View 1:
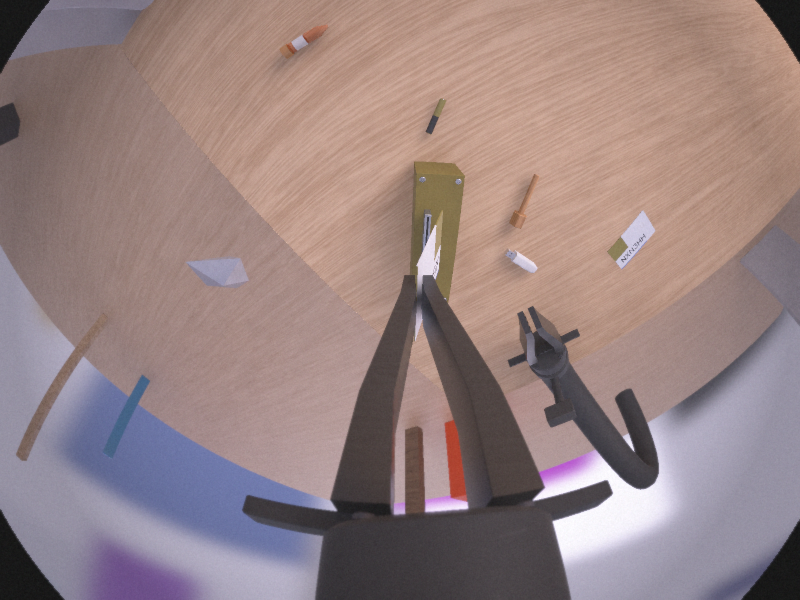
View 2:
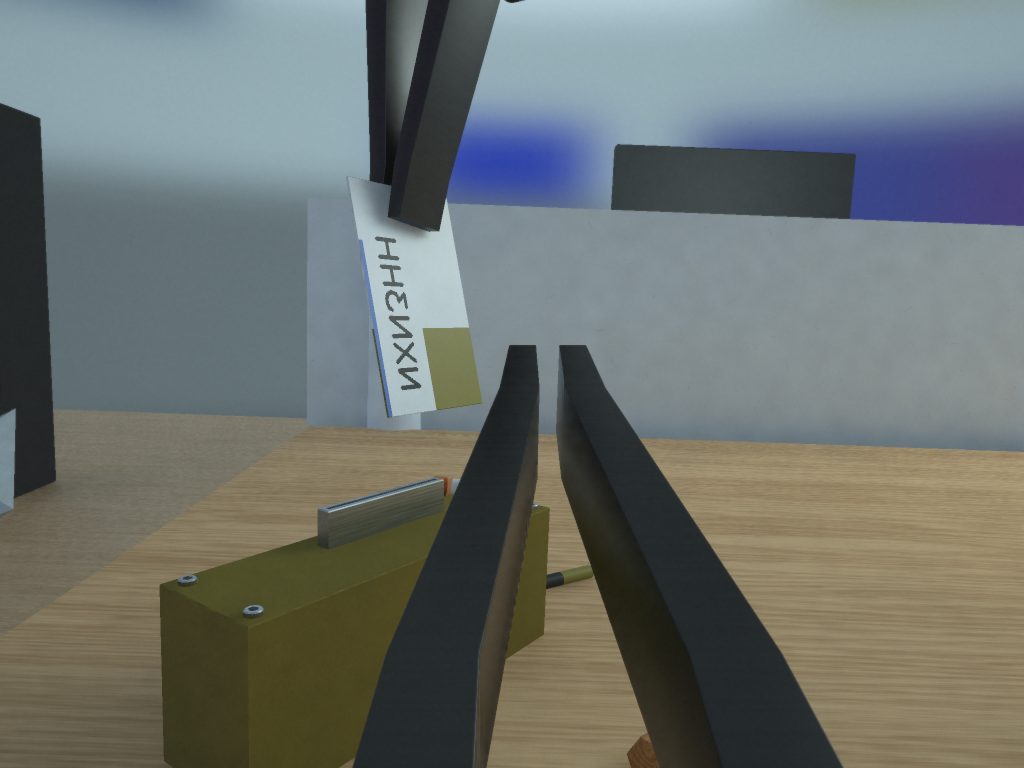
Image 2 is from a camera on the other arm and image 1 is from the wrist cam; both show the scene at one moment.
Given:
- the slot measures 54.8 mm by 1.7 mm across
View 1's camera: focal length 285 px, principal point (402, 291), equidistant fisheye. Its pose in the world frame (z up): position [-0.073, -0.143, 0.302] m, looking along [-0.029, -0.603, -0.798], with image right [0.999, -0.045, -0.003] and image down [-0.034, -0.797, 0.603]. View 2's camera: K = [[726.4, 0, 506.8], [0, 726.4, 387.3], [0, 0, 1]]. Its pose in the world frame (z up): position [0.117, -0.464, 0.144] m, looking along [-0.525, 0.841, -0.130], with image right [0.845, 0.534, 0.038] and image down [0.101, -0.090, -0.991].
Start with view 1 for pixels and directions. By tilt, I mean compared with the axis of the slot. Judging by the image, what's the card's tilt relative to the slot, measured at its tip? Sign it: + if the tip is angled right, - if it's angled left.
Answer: 15°
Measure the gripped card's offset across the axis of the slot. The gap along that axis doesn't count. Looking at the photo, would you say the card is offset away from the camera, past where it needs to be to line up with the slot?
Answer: No
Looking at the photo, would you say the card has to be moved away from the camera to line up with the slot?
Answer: Yes
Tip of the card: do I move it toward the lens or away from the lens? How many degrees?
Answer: Toward the lens, 4°
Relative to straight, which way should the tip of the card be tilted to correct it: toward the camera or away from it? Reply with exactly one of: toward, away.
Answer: toward
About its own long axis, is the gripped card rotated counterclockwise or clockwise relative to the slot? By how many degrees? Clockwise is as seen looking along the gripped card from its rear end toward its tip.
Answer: counterclockwise, 1 degree
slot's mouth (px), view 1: (426, 244)
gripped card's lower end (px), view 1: (440, 241)
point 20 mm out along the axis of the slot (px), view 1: (427, 255)
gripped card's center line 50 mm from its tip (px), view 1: (428, 274)
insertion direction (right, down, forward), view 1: [0.00, -0.60, 0.80]
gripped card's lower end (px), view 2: (438, 410)
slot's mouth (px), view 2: (386, 492)
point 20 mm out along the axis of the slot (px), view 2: (387, 439)
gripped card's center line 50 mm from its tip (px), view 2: (416, 280)
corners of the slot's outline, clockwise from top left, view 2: (327, 507), (433, 478), (436, 479), (330, 508)
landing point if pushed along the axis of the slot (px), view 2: (436, 487)
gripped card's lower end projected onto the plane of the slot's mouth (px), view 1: (436, 226)
